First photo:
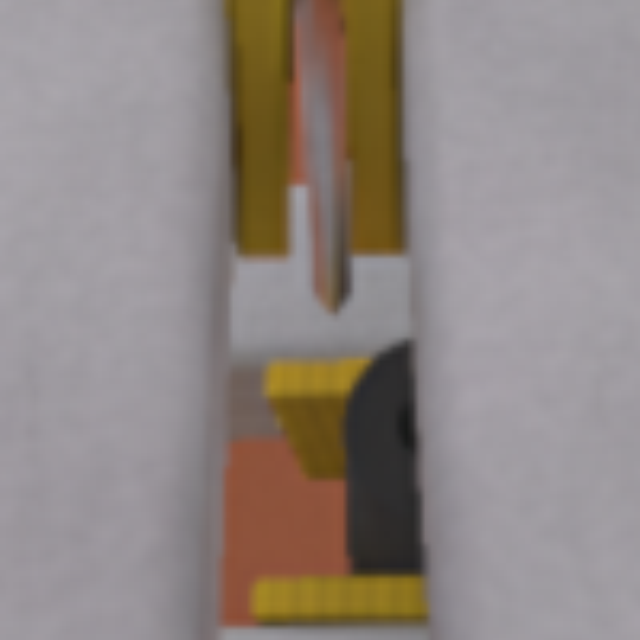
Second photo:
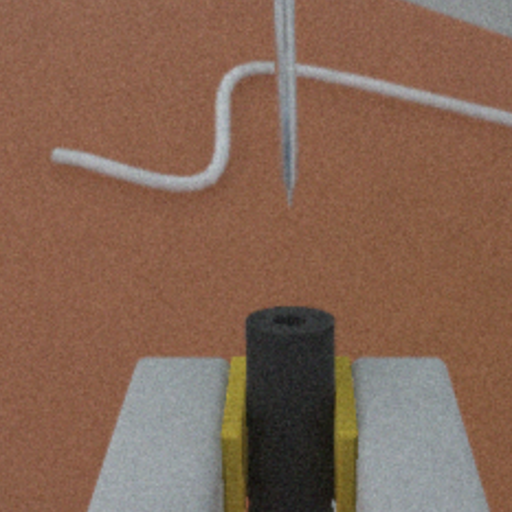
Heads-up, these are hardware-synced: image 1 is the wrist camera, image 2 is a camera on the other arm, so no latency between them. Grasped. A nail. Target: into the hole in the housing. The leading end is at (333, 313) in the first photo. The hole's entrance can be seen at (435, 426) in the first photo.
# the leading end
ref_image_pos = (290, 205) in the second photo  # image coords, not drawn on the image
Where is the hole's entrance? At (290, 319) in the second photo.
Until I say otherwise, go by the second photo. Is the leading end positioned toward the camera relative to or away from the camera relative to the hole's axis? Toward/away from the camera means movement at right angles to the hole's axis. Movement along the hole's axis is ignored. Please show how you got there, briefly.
The second photo: leading end at (290, 205), hole at (290, 319)
The first photo: leading end at (333, 313), hole at (435, 426)
Let g be the gap along the axis, d the offset away from the second photo's camera, and s the offset to the right in the second photo
s ≈ 0.0 mm
In the second photo it looks 13.3 mm out along the axis: 0.95 g + 0.31 d = 13.3
In the first photo it looks -6.1 mm across the axis (right is positive): 1.0 d + 0.03 s = -6.1
Solving: g = 16.0 mm, d = -6.1 mm
So: Toward

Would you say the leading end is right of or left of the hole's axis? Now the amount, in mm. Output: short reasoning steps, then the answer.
Leading end at (290, 205), hole at (290, 319)
Gap along the axis ≈ 16.0 mm
Pushed straight in, it lands at (290, 335)
Its miss has a component of 0.0 px right
Scale that way ≈ 8.02 px/mm
Offset = 0.0 / 8.02 = 0.0 mm
So: 0.0 mm

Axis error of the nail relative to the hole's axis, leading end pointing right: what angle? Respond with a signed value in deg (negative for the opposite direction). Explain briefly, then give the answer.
Leading end at (290, 205)
20 mm back along its center line: (284, 34)
If it were straight, that would be at (289, 34)
The difference has a component of 5.5 px left
At about 8.8 px/mm, that's 5.5 / 8.8 = 0.6 mm
Its tail end leans asin(0.6 / 20) = 2° that way, so its leading end points right
So: 2
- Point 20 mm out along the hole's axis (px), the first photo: (440, 285)
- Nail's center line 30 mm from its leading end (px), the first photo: (321, 36)
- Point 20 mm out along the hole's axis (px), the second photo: (290, 165)
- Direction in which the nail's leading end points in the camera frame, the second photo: [0.03, 0.98, 0.20]
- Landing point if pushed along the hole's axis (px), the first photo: (337, 423)

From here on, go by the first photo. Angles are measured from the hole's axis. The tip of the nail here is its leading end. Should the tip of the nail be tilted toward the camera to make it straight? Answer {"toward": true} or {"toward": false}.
{"toward": false}
